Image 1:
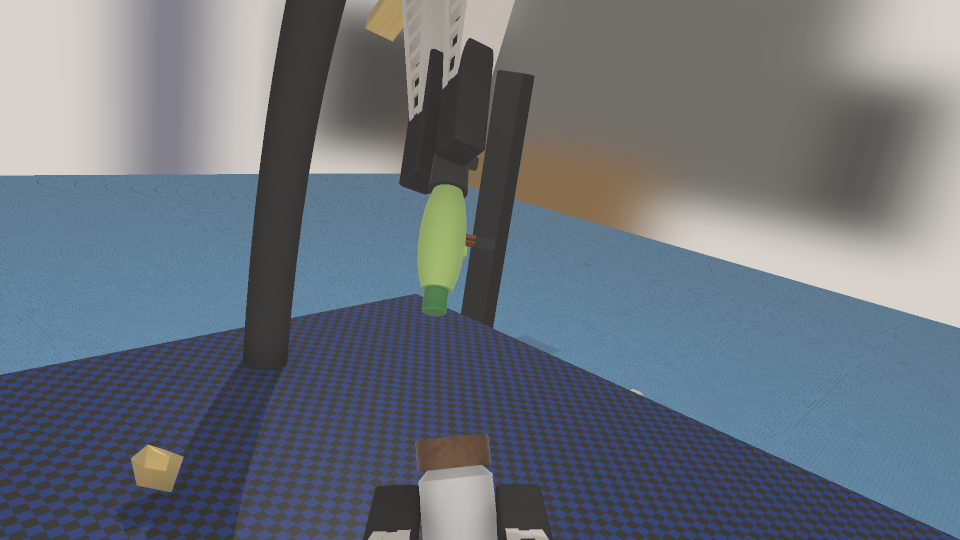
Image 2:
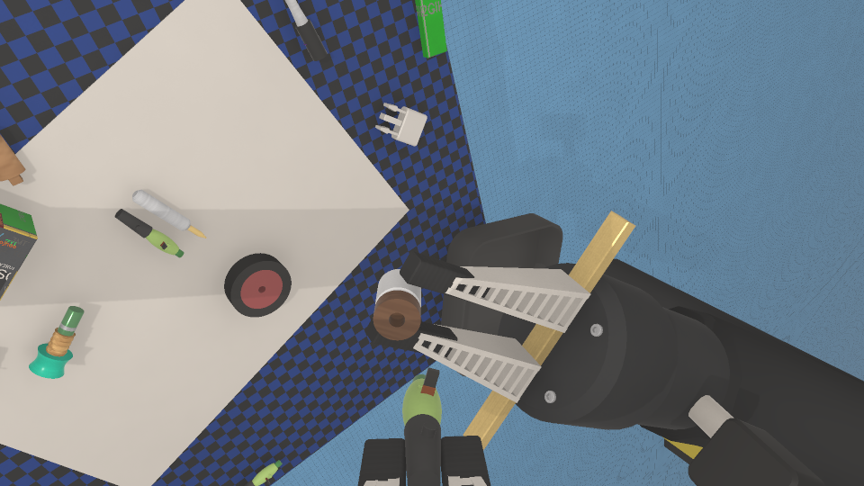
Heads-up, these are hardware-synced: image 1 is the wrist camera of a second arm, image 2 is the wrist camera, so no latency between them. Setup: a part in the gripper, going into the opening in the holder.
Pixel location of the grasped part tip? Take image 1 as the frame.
(433, 312)

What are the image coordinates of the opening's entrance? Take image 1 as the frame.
(451, 438)

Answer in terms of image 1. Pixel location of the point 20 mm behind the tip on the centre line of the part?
(444, 225)

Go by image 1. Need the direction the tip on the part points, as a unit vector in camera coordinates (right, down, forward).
[-0.08, 0.93, -0.37]

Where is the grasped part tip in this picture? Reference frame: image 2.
(421, 382)

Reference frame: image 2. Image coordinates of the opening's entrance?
(397, 319)

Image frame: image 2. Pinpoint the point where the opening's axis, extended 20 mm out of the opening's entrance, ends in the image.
(394, 355)

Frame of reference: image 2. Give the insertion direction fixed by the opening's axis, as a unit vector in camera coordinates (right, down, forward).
[-0.01, -0.39, 0.92]

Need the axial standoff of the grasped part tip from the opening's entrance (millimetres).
25

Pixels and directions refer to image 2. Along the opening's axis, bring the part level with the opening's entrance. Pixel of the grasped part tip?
(421, 335)

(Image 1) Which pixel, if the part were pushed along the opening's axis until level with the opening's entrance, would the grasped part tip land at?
(444, 436)

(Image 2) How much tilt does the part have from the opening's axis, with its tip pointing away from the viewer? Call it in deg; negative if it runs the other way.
12

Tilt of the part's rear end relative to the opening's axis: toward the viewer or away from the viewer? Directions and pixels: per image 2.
toward

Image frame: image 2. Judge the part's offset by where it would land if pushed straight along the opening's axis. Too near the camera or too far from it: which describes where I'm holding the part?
Too far from it.

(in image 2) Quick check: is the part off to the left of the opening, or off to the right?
It's off to the right.

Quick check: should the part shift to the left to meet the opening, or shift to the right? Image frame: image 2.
It should shift to the left.

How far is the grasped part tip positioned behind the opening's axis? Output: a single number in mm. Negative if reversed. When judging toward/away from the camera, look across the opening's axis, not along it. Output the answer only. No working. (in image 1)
-10

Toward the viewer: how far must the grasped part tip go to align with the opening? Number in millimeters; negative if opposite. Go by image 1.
-10
